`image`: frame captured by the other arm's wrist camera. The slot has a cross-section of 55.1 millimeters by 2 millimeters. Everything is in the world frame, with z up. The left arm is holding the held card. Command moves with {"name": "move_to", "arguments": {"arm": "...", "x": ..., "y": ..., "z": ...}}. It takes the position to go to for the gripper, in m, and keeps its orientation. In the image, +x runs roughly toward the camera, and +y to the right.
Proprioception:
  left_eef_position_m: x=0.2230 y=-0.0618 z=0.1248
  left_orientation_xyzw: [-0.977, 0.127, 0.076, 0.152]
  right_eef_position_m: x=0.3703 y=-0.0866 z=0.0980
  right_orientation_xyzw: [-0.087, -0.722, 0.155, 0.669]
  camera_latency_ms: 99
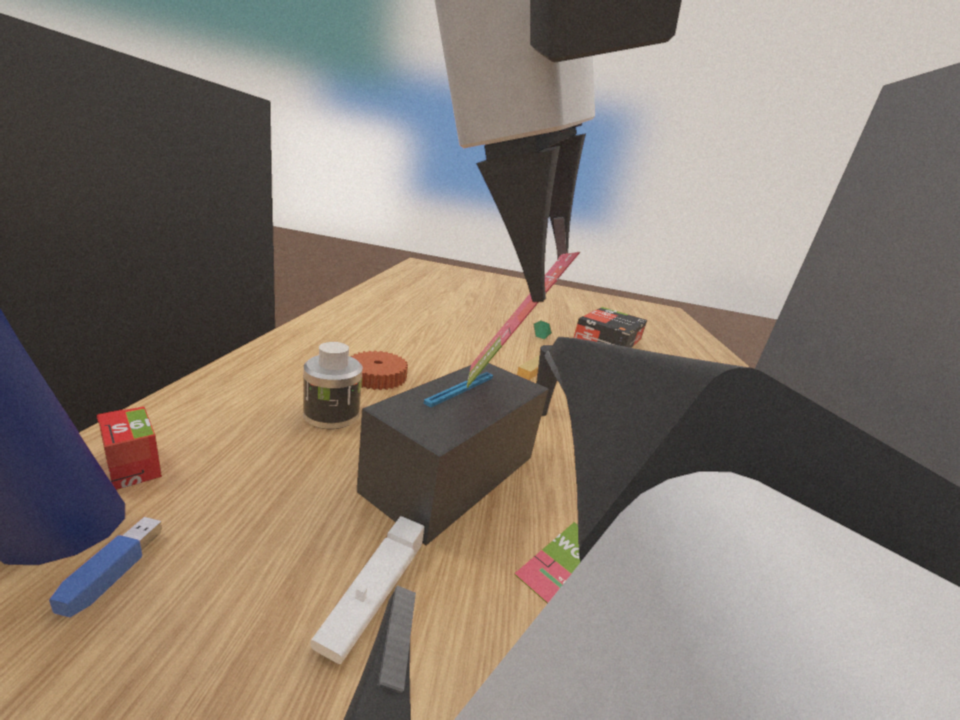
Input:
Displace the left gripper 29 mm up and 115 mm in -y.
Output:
{"name": "move_to", "arguments": {"arm": "left", "x": 0.2230, "y": -0.1768, "z": 0.1538}}
